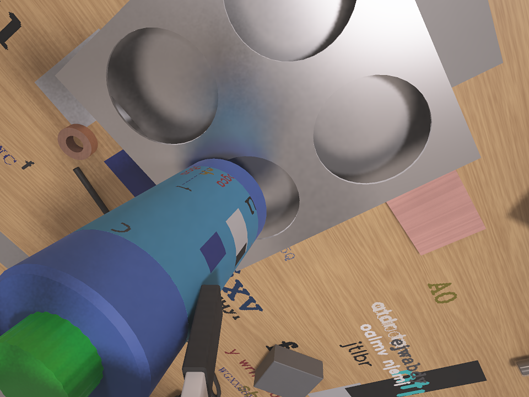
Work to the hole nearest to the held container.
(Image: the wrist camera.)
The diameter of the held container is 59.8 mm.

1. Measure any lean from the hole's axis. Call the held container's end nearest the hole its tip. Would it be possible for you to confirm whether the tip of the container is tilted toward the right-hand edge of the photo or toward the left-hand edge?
It is tilted toward the right-hand edge.

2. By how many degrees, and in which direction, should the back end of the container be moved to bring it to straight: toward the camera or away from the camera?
5°, away from the camera

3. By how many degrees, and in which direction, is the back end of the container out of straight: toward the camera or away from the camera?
5°, toward the camera

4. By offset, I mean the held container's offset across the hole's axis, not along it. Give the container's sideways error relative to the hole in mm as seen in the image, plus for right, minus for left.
-17 mm
